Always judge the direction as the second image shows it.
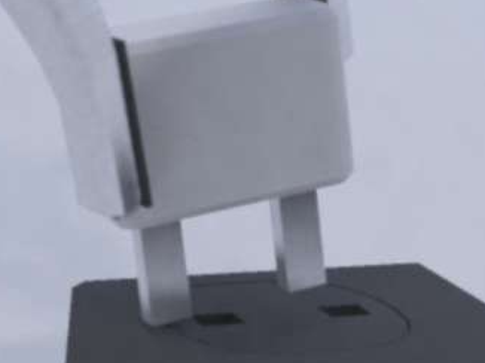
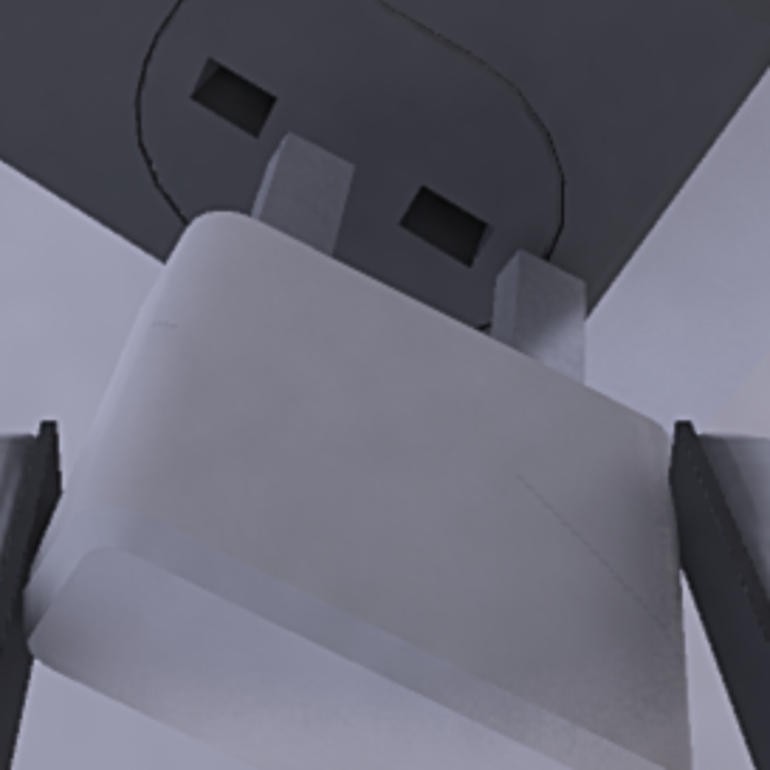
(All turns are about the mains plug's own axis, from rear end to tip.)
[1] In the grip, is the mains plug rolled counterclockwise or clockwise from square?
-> clockwise
